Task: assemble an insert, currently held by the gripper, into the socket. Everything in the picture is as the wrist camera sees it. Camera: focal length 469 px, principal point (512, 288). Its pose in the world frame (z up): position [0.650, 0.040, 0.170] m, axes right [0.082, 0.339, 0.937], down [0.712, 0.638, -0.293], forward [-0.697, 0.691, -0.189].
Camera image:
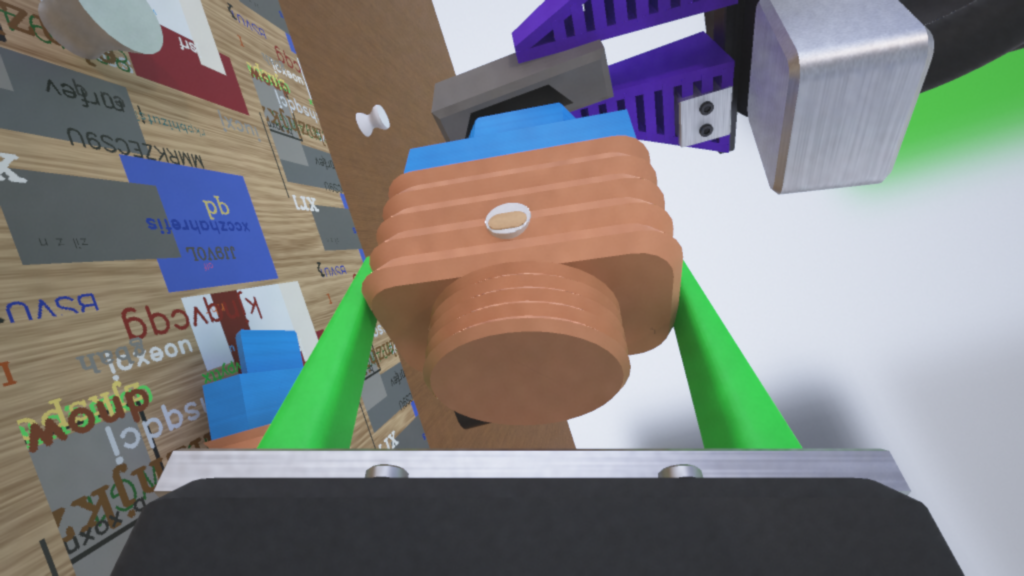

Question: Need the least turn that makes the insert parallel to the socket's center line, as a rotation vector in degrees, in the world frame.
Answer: [0, -4, -1]
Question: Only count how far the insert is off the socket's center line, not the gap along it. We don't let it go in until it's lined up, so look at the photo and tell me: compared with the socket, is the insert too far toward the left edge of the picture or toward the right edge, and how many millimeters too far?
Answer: Toward the right edge, 1.6 mm
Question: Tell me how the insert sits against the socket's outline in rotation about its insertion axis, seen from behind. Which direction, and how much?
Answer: Clockwise, 7.7 degrees
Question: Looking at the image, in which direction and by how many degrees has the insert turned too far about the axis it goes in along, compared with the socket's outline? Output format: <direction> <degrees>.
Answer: clockwise 7.7
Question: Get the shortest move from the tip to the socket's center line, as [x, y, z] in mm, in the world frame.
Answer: [0.0, 1.3, -1.9]
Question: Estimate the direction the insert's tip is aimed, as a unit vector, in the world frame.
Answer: [-1.00, -0.02, 0.09]
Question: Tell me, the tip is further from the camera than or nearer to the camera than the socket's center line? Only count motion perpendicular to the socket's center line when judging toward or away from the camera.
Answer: nearer
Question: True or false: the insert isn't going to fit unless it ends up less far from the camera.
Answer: False
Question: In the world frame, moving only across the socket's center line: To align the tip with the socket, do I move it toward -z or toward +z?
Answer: -z
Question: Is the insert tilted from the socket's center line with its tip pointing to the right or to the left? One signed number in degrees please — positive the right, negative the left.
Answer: +3.8
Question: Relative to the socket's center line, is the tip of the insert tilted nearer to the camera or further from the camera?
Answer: nearer
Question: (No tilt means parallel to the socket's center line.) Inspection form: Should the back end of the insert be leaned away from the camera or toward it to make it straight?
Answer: The back end should be leaned 2.1° toward the camera.
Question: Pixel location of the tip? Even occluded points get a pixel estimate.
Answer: (520, 121)
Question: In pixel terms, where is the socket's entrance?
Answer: (513, 111)
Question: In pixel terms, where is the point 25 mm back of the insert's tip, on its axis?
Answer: (521, 172)
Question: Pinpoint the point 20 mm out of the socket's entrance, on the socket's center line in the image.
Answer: (517, 143)
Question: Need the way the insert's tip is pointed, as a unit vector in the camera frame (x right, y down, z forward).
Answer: [0.00, -0.75, 0.66]
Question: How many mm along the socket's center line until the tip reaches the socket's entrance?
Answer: 10.7 mm
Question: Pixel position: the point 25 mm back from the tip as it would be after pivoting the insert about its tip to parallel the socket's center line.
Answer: (527, 168)
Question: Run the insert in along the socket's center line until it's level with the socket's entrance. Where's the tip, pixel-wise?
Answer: (517, 105)
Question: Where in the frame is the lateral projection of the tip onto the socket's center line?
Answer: (515, 127)
